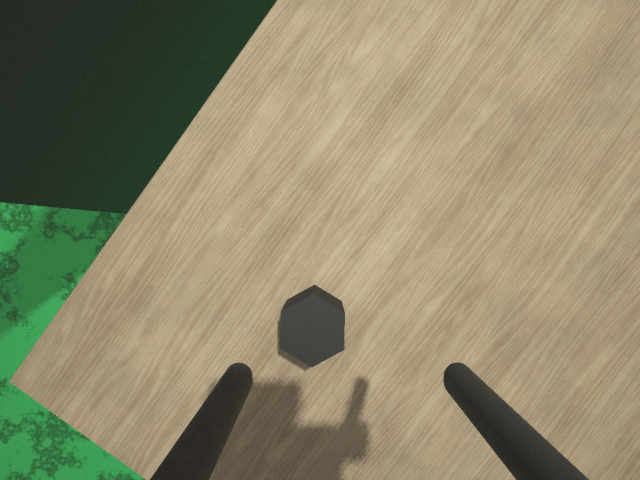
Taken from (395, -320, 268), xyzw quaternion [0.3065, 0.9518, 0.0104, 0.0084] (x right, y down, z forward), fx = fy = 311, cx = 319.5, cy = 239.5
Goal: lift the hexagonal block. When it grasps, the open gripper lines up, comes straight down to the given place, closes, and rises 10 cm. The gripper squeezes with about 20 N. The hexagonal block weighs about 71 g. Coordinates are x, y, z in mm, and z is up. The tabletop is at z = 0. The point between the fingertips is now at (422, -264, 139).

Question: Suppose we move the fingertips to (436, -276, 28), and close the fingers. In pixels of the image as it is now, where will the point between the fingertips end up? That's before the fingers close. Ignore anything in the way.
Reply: (313, 309)

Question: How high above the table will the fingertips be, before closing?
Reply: 28 mm

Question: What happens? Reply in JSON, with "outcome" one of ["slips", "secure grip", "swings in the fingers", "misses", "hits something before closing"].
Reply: {"outcome": "secure grip"}

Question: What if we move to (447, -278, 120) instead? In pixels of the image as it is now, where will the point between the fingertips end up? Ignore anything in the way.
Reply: (285, 365)

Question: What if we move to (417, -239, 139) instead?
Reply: (393, 419)
